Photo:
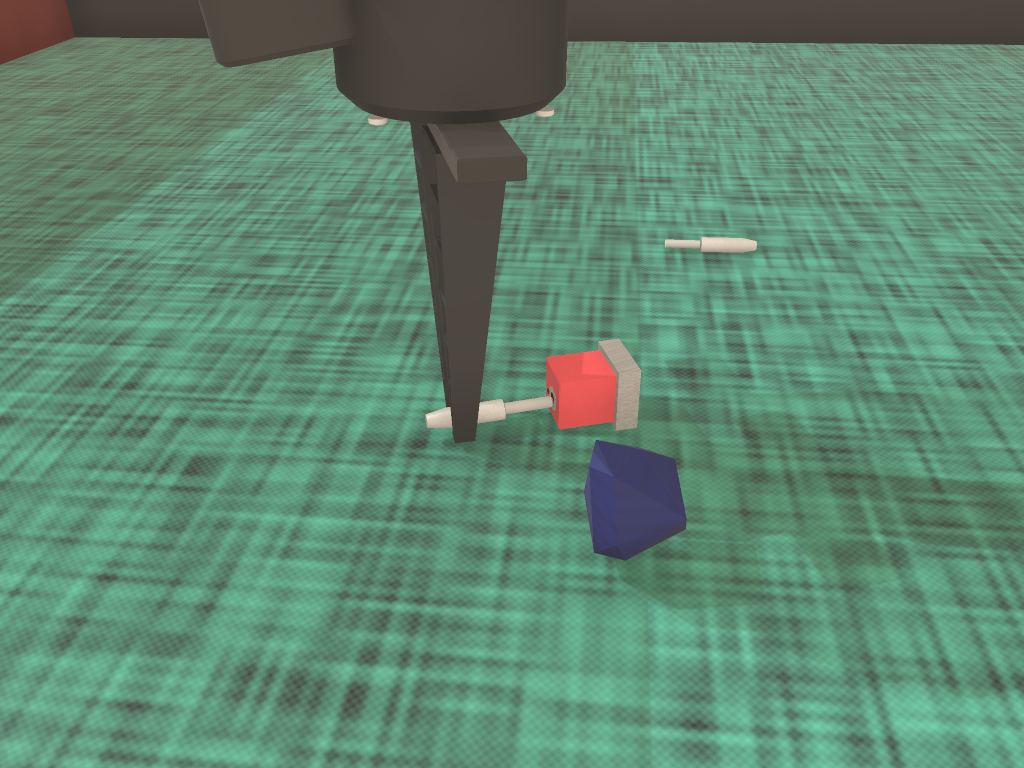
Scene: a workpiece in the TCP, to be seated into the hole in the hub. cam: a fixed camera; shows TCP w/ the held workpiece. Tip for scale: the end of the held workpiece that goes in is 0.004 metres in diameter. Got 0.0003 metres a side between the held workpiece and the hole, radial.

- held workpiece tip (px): (552, 401)
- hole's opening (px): (552, 398)
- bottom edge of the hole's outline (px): (553, 404)
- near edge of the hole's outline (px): (554, 398)
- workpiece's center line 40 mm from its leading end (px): (441, 418)
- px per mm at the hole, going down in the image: 2.8
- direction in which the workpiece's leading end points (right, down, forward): [0.97, -0.15, 0.20]
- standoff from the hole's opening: 0.2 mm
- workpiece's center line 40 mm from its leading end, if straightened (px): (440, 416)
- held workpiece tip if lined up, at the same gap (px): (552, 398)

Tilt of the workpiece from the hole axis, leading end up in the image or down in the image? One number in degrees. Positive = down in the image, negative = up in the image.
-1

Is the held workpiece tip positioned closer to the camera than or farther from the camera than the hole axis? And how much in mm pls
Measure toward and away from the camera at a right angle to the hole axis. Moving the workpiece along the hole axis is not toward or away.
farther, 0.2 mm
